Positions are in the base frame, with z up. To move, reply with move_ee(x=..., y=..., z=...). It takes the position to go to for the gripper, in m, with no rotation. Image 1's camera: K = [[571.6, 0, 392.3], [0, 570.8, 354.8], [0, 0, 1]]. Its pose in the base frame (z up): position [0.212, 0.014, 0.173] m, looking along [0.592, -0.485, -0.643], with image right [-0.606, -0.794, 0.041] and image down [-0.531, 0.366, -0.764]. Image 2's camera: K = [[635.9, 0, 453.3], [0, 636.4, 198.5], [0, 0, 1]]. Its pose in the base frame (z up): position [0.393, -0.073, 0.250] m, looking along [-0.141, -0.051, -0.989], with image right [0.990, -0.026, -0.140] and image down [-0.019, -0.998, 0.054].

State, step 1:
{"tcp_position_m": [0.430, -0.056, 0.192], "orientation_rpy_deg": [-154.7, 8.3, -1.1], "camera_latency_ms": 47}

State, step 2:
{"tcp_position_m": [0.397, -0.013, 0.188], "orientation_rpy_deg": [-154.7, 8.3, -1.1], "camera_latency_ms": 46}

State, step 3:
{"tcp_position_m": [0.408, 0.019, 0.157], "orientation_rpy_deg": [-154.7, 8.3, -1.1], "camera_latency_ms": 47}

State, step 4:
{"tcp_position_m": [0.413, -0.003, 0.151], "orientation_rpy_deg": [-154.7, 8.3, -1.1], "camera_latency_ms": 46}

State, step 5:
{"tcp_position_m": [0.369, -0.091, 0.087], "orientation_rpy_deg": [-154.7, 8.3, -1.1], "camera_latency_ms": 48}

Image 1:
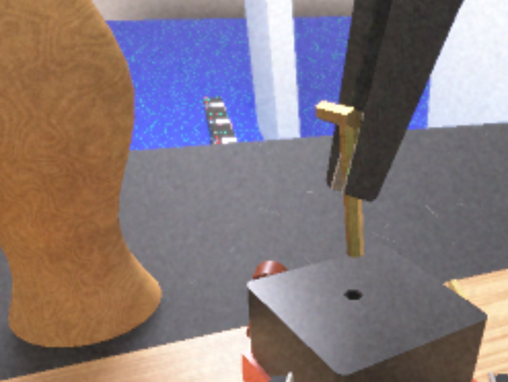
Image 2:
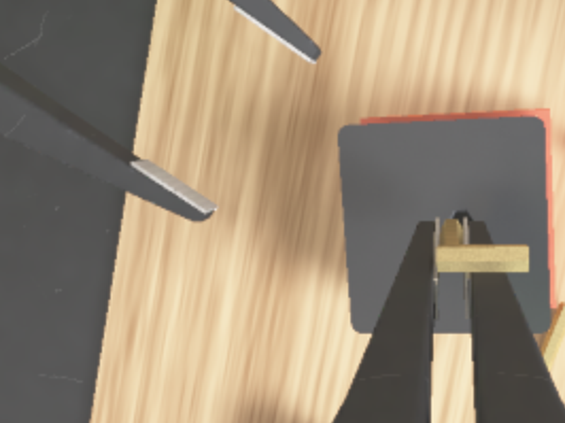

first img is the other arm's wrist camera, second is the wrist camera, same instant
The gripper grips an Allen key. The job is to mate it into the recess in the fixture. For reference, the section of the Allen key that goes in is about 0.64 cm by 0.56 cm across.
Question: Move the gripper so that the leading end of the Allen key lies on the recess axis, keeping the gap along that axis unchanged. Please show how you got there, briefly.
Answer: Now at [0.369, -0.091, 0.087]
Move by [0.001, -0.001, 0.000]
x: 0.369 + 0.001 = 0.370
y: -0.091 - 0.001 = -0.092
z: 0.087 + 0.000 = 0.087
Answer: move_ee(x=0.370, y=-0.092, z=0.087)
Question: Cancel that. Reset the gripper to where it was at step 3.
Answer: move_ee(x=0.408, y=0.019, z=0.157)
